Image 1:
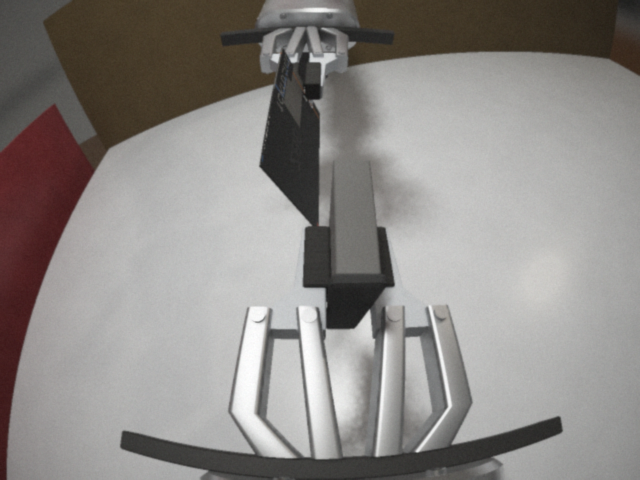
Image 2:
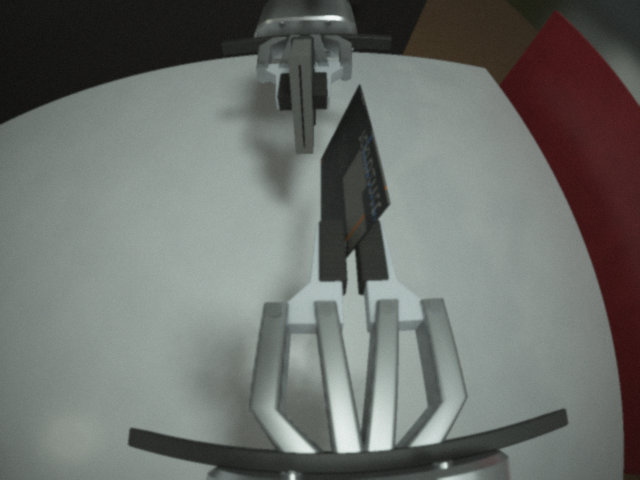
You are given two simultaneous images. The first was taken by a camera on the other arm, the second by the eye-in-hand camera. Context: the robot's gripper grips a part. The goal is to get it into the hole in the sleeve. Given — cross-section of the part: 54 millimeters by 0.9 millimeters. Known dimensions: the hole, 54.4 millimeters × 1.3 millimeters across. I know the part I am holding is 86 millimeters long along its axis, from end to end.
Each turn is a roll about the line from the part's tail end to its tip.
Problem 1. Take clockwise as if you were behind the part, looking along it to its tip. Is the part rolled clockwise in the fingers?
Yes
